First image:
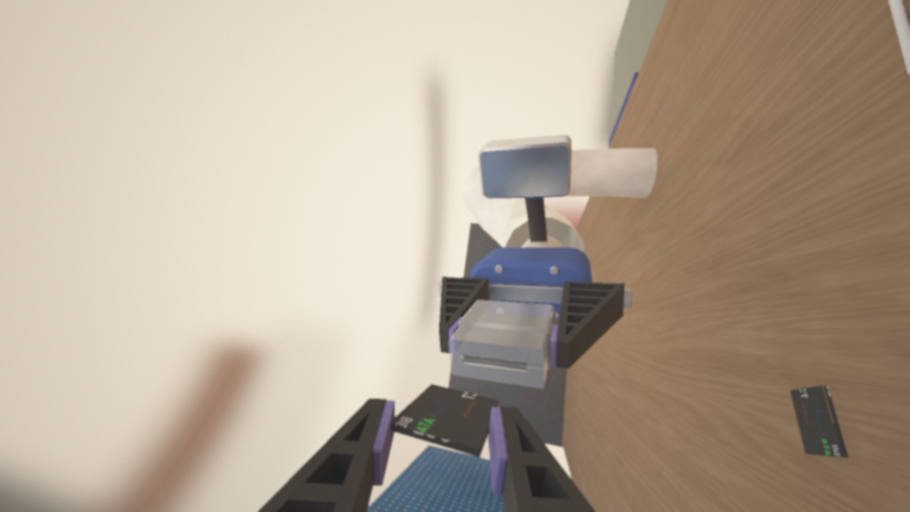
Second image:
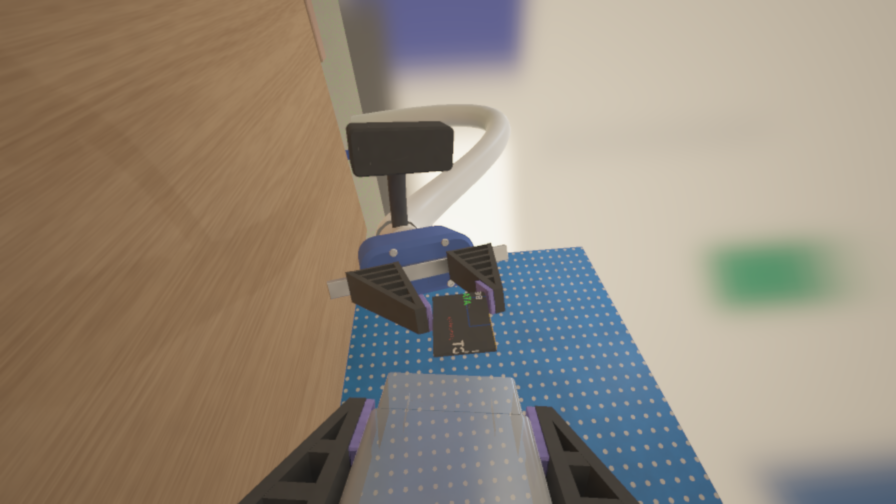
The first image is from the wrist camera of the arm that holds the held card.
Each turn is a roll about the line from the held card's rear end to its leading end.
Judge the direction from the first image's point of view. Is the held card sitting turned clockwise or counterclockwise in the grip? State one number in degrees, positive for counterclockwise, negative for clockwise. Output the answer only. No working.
-4

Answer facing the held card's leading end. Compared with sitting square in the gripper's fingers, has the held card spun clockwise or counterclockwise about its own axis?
counterclockwise

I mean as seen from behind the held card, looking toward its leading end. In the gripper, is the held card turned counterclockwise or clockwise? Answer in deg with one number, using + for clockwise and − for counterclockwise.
+4

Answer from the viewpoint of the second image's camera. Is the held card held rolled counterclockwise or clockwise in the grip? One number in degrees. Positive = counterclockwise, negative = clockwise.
+4
